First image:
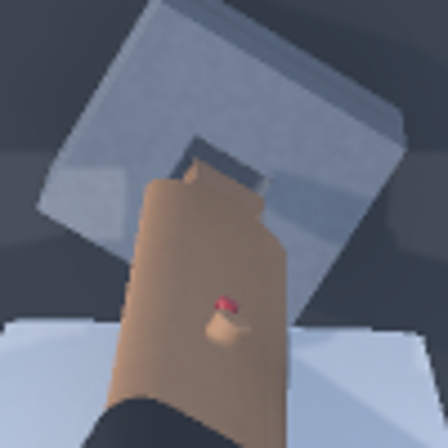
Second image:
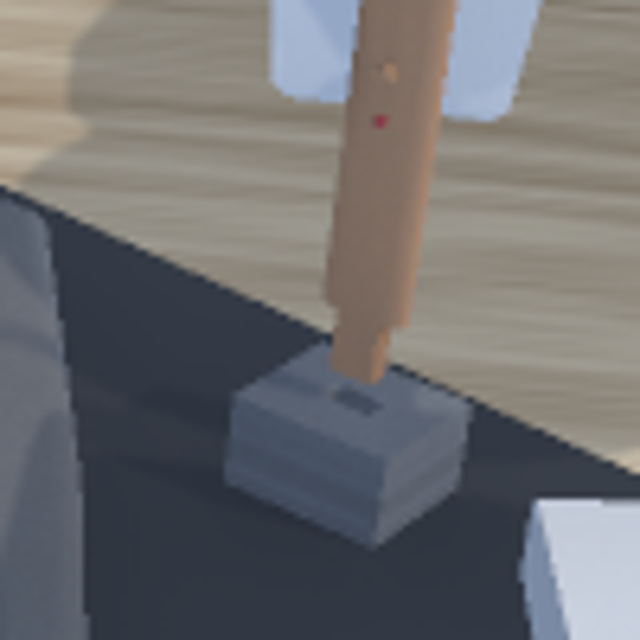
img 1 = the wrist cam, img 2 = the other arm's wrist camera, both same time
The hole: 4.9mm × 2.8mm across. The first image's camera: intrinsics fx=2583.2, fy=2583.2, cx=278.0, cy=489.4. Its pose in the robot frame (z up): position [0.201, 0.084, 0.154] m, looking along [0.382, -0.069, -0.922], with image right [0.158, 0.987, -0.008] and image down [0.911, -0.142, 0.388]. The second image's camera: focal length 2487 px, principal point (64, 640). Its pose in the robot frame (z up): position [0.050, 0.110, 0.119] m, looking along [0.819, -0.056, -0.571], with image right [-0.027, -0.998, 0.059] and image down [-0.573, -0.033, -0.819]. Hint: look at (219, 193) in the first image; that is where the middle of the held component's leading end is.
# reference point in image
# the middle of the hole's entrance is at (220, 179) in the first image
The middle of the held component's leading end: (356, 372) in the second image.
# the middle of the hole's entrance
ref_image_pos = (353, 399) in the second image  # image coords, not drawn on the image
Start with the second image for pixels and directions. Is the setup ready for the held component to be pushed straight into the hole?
Yes. It's lined up and straight, so push it straight in.

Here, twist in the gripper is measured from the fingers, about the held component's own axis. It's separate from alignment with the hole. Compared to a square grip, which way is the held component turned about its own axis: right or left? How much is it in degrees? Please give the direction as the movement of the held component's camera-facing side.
Left, 30°
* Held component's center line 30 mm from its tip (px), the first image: (203, 383)
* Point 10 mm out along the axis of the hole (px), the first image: (215, 232)
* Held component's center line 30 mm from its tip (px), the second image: (402, 44)
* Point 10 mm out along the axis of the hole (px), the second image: (367, 297)
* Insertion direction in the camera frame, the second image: [-0.06, 0.82, 0.57]
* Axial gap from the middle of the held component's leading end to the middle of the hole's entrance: 3 mm
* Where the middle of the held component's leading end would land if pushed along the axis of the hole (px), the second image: (352, 398)
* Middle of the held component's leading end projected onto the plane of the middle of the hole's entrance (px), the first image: (221, 180)

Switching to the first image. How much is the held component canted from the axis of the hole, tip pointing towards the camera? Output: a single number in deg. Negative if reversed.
0
